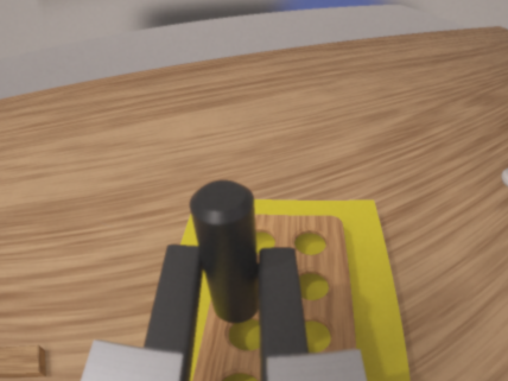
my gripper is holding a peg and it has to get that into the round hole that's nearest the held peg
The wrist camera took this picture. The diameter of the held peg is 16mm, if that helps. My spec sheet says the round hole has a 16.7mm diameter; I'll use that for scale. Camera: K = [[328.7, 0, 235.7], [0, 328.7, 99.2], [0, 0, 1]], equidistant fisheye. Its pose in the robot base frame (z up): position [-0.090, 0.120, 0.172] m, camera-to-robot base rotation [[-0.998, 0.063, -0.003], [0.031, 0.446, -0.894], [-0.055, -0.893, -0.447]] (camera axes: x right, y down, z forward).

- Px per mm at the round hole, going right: 2.4
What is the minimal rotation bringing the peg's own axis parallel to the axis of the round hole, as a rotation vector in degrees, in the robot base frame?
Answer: [-3, -1, 0]
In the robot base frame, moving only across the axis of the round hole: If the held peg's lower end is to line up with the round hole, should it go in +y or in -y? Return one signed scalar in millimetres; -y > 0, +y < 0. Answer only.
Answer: +1.6
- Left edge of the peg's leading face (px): x=219, y=308
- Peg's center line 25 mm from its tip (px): x=230, y=265
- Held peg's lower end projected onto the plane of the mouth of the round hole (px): x=240, y=336
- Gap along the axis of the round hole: 28.6 mm
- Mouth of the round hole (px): x=247, y=332
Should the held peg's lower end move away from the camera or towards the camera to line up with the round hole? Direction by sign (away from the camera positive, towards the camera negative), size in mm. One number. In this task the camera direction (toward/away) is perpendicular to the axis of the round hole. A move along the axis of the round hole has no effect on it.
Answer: +1.4
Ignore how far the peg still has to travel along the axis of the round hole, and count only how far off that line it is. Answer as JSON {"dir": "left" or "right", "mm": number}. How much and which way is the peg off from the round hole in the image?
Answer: {"dir": "left", "mm": 3.2}
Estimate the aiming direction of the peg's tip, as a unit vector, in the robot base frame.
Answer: [-0.02, 0.05, -1.00]
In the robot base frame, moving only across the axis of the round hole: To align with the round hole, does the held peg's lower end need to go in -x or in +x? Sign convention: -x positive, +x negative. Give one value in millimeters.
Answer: +3.1
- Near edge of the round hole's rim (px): x=249, y=349
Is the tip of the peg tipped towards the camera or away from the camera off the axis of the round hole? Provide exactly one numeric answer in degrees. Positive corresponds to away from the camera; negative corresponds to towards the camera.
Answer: -3.0
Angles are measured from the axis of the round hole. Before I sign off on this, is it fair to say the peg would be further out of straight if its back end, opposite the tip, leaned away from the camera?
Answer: Yes
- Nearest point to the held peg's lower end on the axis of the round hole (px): x=245, y=302
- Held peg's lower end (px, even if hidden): x=236, y=306
